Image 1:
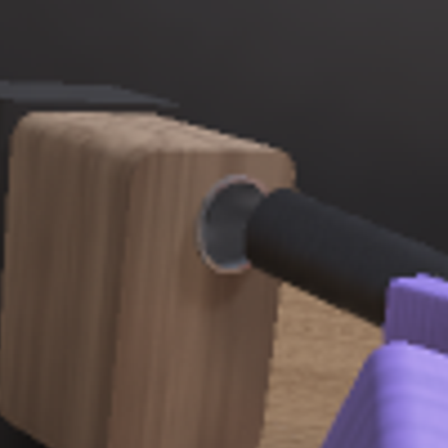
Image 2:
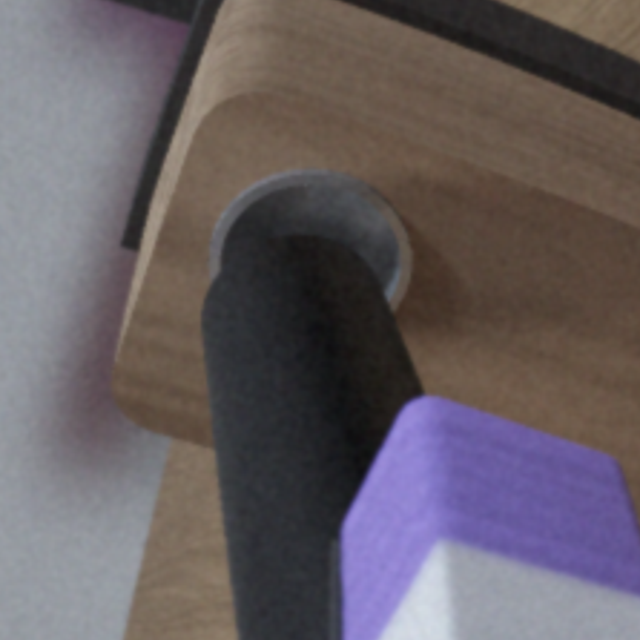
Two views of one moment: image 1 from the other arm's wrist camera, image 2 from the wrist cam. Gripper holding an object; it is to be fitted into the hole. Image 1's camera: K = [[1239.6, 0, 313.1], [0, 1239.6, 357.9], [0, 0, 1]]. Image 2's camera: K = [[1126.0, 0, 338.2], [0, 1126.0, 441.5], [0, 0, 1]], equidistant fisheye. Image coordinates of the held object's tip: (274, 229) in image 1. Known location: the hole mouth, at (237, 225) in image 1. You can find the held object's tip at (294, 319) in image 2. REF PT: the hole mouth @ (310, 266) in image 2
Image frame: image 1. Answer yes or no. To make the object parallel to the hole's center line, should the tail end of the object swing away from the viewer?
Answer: No

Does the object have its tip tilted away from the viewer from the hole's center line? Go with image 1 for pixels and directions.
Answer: No

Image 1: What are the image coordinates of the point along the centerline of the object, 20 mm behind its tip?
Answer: (338, 258)

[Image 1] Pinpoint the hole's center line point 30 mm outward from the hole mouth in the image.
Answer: (324, 256)

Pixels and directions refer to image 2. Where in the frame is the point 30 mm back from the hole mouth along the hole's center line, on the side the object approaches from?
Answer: (315, 419)

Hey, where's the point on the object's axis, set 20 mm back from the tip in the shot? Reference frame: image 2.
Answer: (320, 424)

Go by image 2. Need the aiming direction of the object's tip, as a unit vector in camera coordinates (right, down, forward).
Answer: [-0.16, -0.58, 0.80]

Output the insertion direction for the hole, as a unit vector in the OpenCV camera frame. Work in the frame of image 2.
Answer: [-0.04, -0.62, 0.79]

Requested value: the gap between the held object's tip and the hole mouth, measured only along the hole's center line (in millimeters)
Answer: 13 mm

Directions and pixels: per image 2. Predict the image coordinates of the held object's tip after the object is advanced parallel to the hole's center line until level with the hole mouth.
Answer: (293, 260)

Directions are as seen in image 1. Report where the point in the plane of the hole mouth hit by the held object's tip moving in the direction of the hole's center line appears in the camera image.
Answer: (238, 217)
